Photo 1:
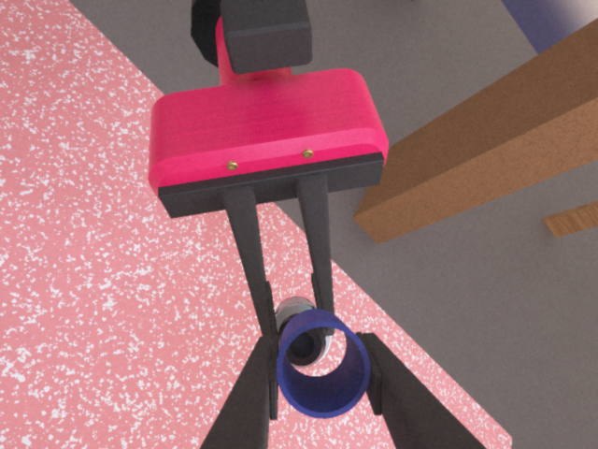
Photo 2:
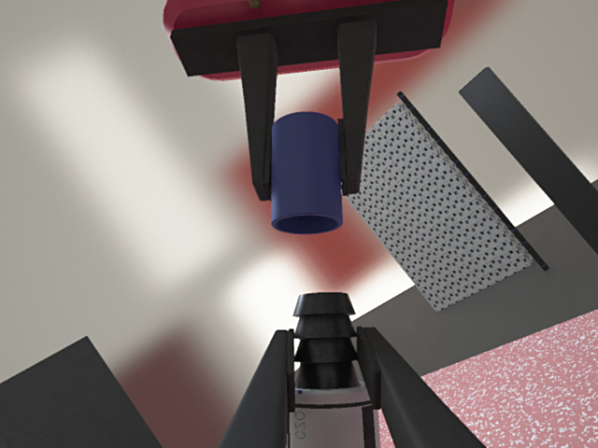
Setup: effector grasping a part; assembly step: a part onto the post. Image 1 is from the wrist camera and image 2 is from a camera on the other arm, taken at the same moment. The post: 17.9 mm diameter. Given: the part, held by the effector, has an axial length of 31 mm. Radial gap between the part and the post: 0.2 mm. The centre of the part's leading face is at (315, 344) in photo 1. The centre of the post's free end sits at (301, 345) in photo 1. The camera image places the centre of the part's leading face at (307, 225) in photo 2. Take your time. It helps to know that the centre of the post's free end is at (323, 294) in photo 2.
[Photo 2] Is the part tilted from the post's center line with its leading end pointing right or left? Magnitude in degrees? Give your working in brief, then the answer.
Leading end at (307, 225)
30 mm back along its center line: (305, 133)
If it were straight, that would be at (304, 132)
The difference has a component of 1.0 px right
At about 3.21 px/mm, that's 1.0 / 3.21 = 0.3 mm
Its back end leans asin(0.3 / 30) = 1° that way, so its leading end points left
Answer: 1° left
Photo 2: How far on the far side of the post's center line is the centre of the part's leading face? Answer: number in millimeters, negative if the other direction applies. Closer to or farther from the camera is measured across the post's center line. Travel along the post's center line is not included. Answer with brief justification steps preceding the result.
Leading end at (307, 225), post at (323, 294)
Gap along the axis ≈ 19.8 mm
Pushed straight on, it lands at (309, 294)
Its miss has a component of 1.2 px toward the camera
Scale that way ≈ 0.4 px/mm
Offset = 1.2 / 0.4 = 3.0 mm
Answer: -3.0
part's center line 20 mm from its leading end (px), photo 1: (320, 358)
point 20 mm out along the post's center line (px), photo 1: (303, 356)
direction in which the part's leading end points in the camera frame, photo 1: [-0.03, 0.12, 0.99]
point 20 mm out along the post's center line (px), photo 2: (320, 226)
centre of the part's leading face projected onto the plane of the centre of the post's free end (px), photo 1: (311, 335)
